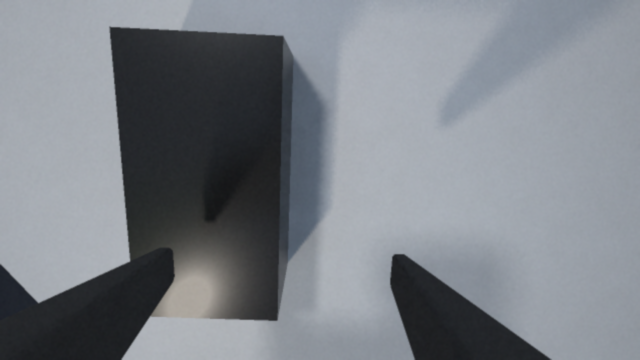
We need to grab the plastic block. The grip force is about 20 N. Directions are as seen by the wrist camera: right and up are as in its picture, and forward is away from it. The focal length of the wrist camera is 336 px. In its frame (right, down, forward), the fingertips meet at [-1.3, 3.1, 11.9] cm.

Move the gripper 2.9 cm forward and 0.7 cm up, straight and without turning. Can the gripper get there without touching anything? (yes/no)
no
